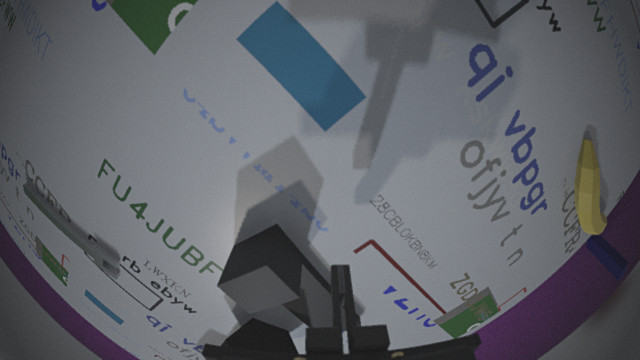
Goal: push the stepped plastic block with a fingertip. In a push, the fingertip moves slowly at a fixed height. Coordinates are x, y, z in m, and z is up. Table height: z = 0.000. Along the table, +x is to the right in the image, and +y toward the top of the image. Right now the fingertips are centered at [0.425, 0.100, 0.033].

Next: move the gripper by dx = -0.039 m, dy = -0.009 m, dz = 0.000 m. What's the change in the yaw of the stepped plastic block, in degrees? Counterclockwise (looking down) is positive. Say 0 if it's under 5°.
16

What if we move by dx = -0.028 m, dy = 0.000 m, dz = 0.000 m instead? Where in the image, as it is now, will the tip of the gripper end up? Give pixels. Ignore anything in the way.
[286, 270]

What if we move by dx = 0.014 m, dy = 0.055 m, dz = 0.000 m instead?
[378, 175]

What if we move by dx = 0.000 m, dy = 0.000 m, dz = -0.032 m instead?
[336, 234]
